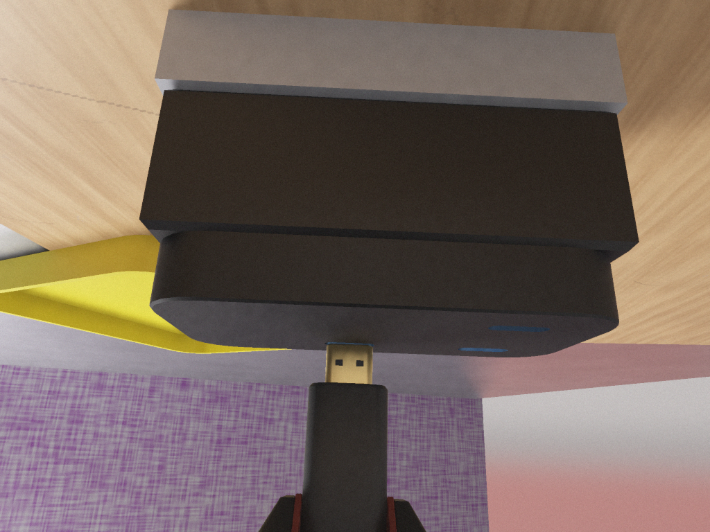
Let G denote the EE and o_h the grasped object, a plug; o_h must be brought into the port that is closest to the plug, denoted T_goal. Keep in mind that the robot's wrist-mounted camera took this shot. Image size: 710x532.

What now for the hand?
It's lined up and straight, so push it straight in.
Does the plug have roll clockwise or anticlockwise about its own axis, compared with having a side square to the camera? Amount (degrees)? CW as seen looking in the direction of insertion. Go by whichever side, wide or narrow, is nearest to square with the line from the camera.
clockwise, 2 deg
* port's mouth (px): [349, 344]
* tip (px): [349, 345]
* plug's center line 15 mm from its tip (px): [346, 433]
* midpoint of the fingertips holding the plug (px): [343, 508]
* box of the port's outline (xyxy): [325, 342, 374, 346]
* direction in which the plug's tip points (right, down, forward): [0.03, -0.94, 0.34]
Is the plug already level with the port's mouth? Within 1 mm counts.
yes
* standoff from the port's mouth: 0.2 mm
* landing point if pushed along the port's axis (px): [349, 344]
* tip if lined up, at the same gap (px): [349, 345]
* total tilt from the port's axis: 0 deg
